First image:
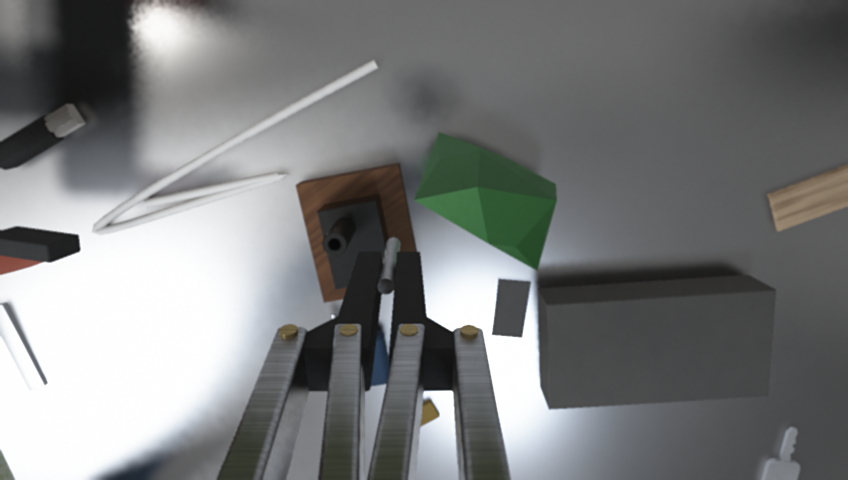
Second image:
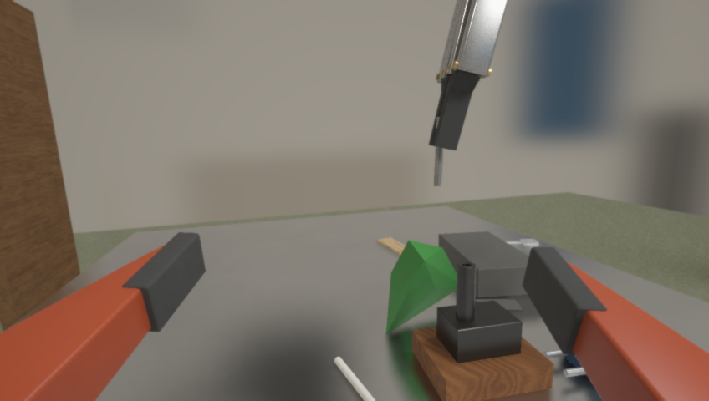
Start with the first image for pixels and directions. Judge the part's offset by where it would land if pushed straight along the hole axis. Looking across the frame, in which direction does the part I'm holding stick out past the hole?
To the right.
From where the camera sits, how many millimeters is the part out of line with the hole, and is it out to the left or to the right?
29.0 mm, to the right
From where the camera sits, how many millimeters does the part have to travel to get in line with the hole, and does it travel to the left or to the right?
29.0 mm, to the left
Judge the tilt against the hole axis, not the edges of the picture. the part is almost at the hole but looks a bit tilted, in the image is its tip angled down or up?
its tip is angled up.
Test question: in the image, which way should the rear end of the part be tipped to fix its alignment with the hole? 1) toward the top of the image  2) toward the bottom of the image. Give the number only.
1
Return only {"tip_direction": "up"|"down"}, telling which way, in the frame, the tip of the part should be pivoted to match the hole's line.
{"tip_direction": "down"}
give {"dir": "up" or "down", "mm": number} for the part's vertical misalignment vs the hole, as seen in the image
{"dir": "up", "mm": 11.4}
